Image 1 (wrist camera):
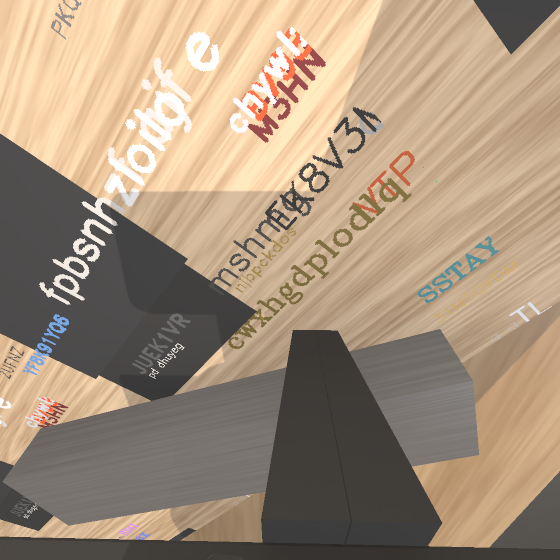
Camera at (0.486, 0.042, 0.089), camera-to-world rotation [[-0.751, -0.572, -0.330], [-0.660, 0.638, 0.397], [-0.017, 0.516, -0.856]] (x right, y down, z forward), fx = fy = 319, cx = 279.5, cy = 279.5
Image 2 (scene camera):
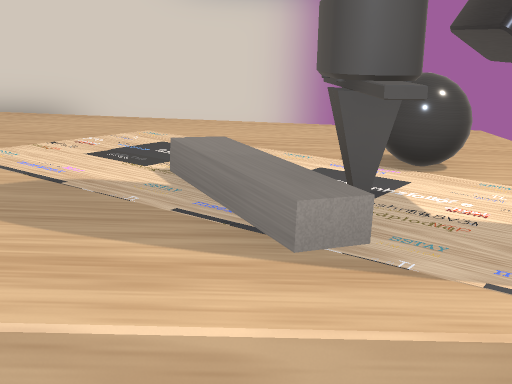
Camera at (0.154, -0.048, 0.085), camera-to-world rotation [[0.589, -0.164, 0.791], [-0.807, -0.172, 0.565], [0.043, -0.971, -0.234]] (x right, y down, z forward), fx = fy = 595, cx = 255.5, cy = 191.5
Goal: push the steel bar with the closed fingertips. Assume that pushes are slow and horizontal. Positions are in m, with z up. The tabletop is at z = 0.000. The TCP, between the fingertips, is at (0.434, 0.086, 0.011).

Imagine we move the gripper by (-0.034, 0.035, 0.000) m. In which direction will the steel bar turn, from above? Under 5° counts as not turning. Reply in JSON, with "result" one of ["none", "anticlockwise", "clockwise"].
{"result": "clockwise"}

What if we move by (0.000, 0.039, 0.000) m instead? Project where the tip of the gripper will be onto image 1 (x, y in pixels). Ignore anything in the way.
(240, 395)
